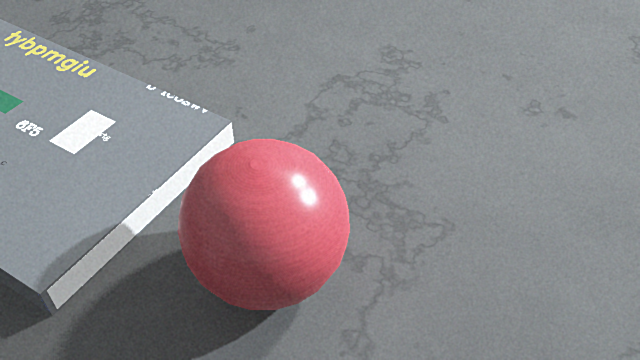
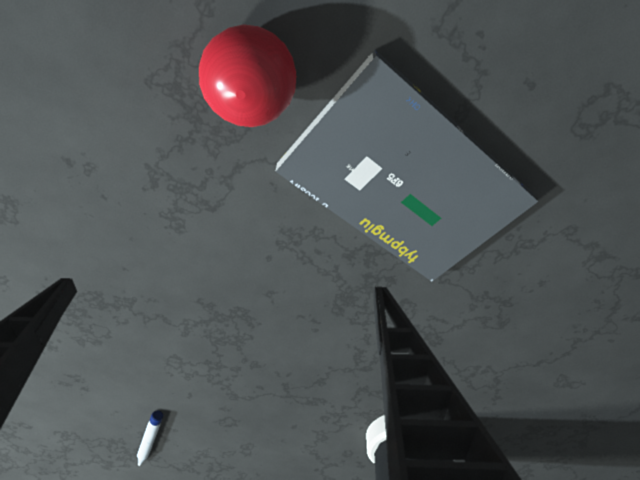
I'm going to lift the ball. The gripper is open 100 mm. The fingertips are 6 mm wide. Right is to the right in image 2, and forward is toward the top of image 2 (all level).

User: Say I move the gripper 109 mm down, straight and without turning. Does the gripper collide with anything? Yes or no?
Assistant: No

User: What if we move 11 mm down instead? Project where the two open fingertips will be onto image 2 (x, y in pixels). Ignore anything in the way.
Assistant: [89, 263] and [371, 270]

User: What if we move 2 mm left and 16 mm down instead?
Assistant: [89, 254] and [365, 261]
